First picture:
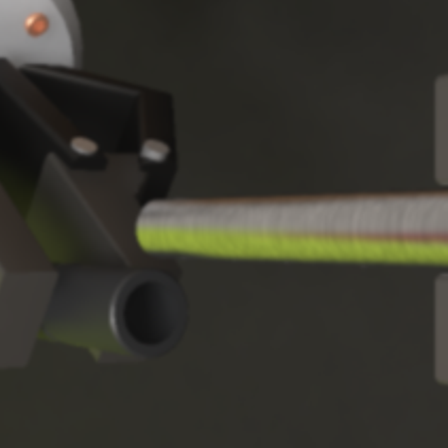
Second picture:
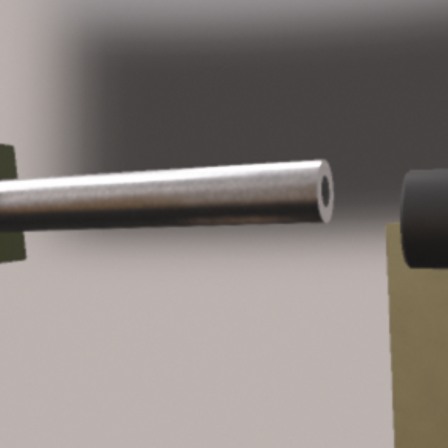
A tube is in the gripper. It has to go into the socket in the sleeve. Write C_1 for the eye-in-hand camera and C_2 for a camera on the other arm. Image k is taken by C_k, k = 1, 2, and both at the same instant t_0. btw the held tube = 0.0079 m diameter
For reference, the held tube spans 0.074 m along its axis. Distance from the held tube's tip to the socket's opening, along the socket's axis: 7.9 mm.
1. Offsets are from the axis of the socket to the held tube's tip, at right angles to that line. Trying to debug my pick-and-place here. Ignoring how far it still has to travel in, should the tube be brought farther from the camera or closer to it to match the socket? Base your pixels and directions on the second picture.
Farther
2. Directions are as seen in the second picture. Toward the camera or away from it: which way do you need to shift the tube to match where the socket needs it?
Away
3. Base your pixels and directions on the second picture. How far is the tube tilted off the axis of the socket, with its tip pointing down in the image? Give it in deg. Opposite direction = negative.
-2
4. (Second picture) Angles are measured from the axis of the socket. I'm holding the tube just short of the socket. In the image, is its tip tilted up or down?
Up
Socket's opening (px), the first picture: [151, 313]
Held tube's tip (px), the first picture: [161, 228]
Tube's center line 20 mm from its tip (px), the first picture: [259, 228]
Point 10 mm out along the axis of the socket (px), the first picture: [192, 318]
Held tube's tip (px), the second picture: [325, 191]
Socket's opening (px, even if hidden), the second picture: [407, 219]
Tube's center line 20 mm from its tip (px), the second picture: [178, 198]
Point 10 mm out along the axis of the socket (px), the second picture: [332, 219]
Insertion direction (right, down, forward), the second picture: [0.89, 0.00, -0.45]
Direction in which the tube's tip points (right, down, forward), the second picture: [0.89, -0.03, -0.45]
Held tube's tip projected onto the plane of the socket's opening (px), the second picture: [391, 190]
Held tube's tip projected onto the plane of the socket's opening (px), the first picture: [130, 228]
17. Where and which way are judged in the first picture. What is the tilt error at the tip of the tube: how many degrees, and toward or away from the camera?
2° toward the camera
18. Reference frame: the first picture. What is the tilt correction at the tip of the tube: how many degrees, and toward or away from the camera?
2° away from the camera
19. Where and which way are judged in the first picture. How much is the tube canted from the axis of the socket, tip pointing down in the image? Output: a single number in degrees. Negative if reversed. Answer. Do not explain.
0
